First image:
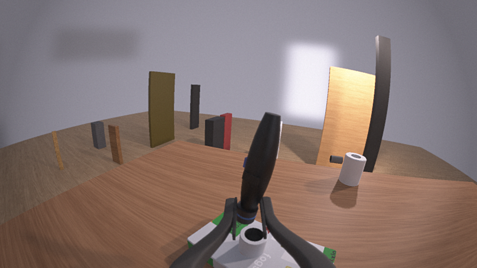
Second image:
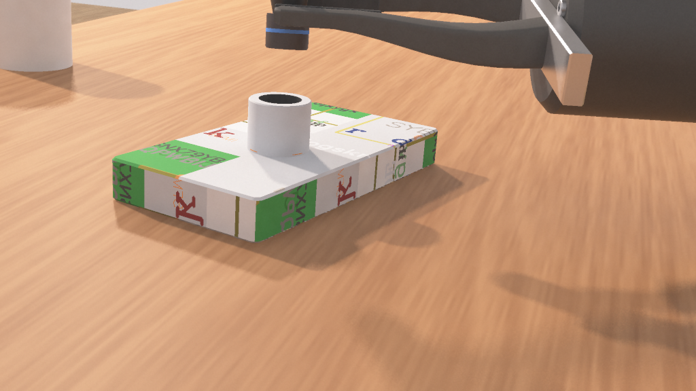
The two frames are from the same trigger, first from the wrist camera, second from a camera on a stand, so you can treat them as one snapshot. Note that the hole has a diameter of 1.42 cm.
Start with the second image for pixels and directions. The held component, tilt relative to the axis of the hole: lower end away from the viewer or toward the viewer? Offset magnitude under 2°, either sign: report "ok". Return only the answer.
toward
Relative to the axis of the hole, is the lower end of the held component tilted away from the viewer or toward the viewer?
toward
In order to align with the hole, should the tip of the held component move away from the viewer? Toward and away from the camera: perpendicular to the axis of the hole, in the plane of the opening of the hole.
yes
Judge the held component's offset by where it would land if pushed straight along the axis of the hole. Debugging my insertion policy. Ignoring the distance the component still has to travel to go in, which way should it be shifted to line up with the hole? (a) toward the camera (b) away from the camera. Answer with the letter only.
b
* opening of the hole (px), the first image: [254, 234]
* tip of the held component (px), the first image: [244, 217]
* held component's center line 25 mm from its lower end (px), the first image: [253, 187]
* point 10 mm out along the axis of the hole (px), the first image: [255, 225]
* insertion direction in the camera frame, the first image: [-0.07, 0.96, 0.25]
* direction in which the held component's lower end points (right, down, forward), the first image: [-0.20, 0.95, 0.25]
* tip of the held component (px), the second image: [286, 48]
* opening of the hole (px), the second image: [280, 98]
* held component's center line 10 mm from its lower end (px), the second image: [288, 16]
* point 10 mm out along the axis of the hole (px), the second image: [281, 68]
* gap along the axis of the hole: 18.1 mm
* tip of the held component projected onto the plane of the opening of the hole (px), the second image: [284, 105]
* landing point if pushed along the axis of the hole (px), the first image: [242, 235]
